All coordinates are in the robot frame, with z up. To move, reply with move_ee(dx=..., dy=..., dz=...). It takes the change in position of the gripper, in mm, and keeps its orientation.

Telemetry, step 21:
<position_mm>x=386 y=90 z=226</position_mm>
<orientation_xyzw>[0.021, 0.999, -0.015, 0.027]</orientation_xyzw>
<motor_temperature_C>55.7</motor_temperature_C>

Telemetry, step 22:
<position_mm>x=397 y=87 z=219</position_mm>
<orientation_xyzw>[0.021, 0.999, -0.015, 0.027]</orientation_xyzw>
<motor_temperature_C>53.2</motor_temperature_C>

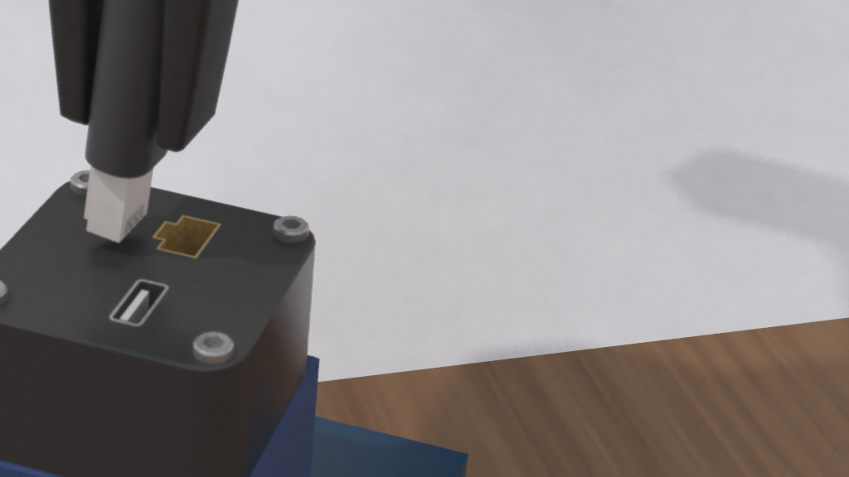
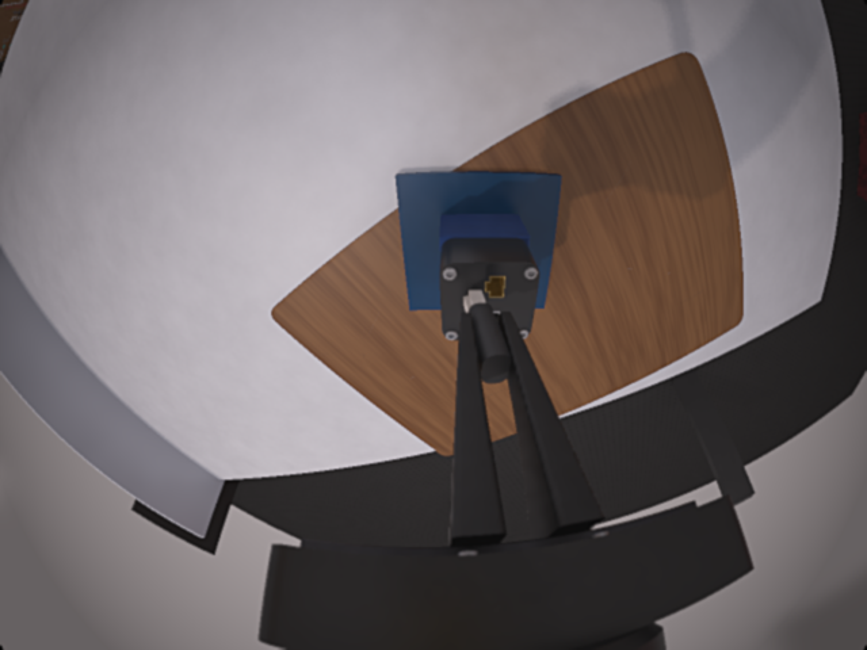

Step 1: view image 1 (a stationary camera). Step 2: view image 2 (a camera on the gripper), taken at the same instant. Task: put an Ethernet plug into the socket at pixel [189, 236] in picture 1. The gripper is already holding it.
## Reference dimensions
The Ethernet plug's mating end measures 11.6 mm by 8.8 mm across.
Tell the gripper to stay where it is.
move_ee(dx=0, dy=0, dz=0)
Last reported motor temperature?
53.2 C
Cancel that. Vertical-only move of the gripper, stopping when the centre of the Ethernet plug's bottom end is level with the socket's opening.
move_ee(dx=0, dy=0, dz=-3)
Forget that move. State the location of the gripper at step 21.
x=386 y=90 z=226
